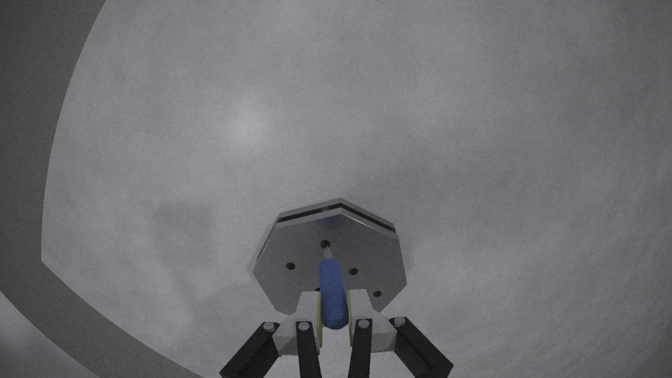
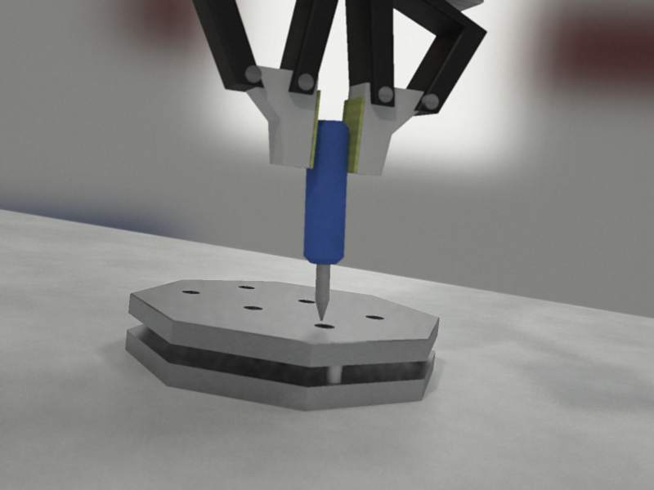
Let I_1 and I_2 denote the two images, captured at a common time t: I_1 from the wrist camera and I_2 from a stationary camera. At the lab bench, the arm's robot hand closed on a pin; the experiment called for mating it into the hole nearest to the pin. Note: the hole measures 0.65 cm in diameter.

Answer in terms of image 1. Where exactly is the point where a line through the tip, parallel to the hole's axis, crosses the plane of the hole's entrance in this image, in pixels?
(327,244)

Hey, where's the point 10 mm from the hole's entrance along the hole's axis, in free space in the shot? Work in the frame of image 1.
(324,254)

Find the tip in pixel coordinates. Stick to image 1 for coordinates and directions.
(327,245)

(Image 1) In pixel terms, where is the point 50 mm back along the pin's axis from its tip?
(334,306)

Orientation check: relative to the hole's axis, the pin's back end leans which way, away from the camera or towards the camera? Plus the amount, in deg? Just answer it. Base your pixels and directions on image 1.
Towards, 1°

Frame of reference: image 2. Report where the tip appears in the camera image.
(321,320)

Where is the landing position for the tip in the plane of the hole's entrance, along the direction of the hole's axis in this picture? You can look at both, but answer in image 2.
(320,326)

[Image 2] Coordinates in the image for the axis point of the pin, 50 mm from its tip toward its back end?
(327,159)

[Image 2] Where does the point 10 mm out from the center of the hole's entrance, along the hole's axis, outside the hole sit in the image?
(328,294)

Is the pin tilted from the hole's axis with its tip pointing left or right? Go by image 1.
Left

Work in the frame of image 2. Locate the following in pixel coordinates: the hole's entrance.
(324,326)

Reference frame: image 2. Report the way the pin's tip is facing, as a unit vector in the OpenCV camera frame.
[-0.04, 0.99, 0.12]

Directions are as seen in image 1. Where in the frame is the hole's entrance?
(325,244)
